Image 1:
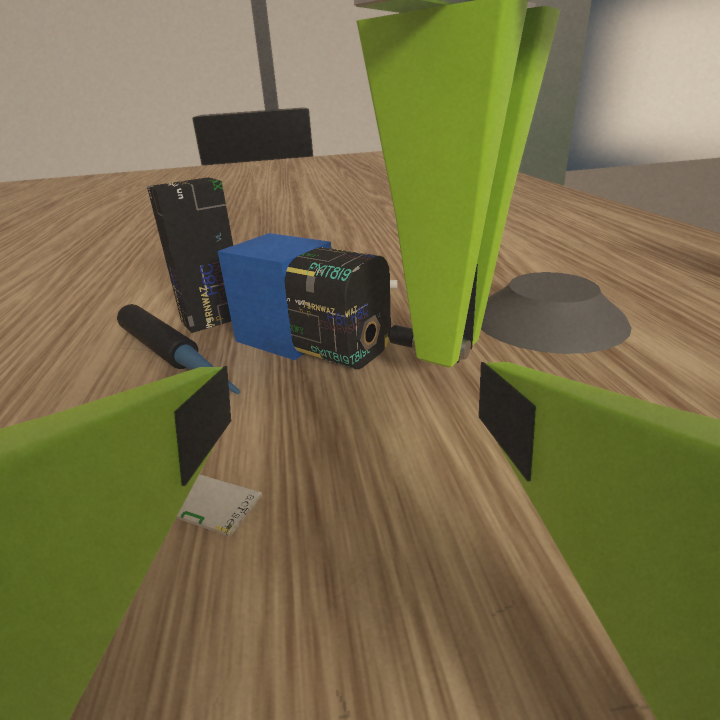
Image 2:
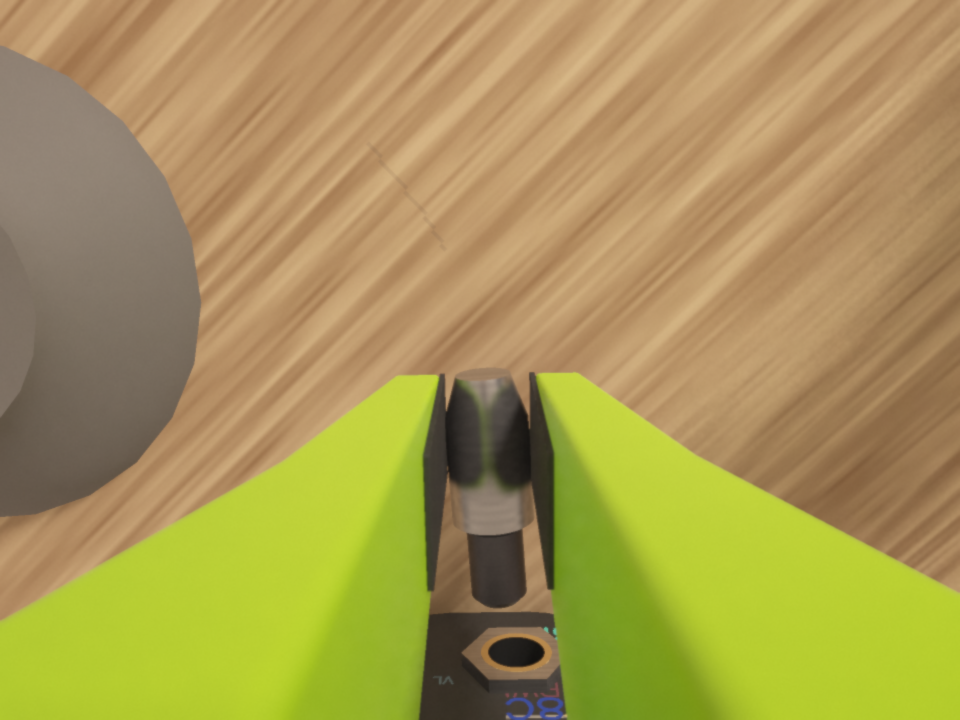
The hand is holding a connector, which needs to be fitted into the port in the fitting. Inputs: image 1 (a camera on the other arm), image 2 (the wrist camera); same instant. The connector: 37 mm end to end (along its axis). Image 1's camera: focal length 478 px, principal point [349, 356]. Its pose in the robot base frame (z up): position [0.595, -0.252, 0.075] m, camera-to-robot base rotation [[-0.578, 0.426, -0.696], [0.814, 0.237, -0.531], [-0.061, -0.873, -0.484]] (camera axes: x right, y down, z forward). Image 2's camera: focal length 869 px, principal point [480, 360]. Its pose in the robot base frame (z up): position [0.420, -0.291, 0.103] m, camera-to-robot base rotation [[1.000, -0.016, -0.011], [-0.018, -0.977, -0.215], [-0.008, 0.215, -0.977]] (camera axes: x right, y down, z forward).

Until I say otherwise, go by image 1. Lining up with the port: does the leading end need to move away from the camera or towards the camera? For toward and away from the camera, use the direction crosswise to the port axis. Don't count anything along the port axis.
towards
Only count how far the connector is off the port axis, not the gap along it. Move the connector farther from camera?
No
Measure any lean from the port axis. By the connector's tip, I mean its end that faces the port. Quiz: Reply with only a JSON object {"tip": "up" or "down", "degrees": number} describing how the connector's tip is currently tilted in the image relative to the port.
{"tip": "down", "degrees": 1.6}
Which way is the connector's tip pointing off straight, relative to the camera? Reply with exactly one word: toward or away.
toward
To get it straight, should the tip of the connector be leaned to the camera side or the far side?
Lean it 2.9° to the far side.
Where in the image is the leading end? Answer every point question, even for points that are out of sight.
[391, 333]
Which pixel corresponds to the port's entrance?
[370, 333]
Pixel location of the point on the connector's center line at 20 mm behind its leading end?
[430, 341]
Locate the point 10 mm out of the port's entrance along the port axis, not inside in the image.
[388, 337]
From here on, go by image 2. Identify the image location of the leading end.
[499, 598]
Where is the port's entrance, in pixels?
[516, 652]
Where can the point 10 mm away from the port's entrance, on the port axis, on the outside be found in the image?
[515, 596]
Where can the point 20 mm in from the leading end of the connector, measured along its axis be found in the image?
[490, 482]
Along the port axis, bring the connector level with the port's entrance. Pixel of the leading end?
[500, 655]
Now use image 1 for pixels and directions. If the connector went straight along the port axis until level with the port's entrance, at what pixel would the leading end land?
[373, 329]
